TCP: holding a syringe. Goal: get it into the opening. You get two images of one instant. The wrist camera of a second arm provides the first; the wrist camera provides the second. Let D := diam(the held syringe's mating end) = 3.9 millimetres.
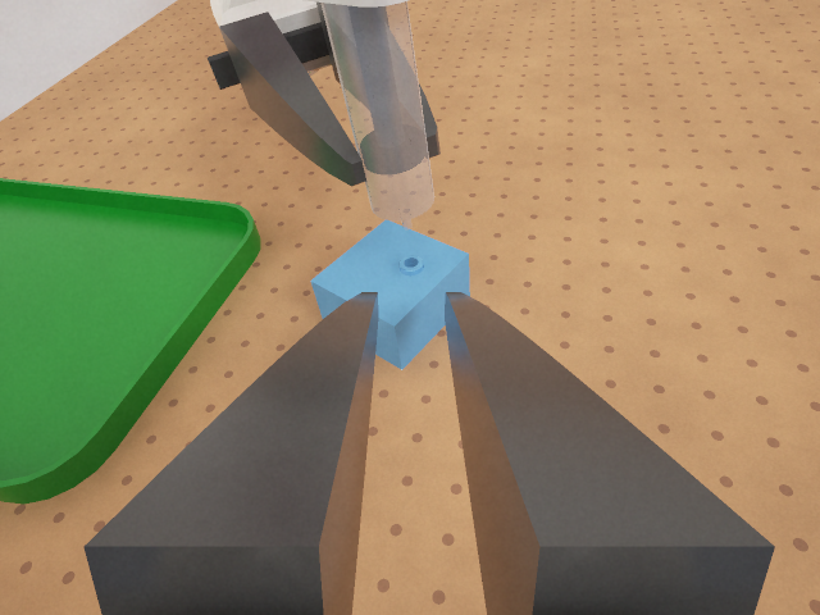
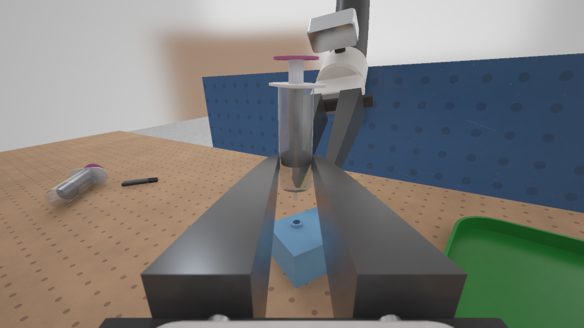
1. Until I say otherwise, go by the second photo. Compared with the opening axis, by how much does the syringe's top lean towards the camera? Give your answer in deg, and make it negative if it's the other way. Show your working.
If it were straight, the syringe would be seen about 62° from end-on
It's seen about 61° from end-on
Its top leans 62 - 61 = 1° nearer to the camera, so its tip points further from the camera
So: 1
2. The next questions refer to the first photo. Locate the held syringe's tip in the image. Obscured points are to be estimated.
(407, 227)
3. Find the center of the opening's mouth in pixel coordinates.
(411, 262)
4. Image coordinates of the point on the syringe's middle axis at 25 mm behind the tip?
(396, 166)
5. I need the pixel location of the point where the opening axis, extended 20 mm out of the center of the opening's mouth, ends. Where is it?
(405, 220)
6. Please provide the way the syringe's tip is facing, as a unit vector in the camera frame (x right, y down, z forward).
[0.16, 0.68, 0.72]
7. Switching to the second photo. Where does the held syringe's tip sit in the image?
(295, 199)
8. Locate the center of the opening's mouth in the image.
(296, 221)
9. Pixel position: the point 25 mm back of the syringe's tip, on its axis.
(295, 167)
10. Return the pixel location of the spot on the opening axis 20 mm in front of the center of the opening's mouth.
(295, 197)
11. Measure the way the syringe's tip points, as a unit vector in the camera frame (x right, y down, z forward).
[0.00, 0.94, 0.35]
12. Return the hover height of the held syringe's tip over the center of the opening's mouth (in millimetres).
17.9 mm
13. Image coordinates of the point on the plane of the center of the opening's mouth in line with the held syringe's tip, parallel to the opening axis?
(296, 221)
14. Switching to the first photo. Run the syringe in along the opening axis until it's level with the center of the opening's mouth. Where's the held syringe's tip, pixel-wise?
(412, 264)
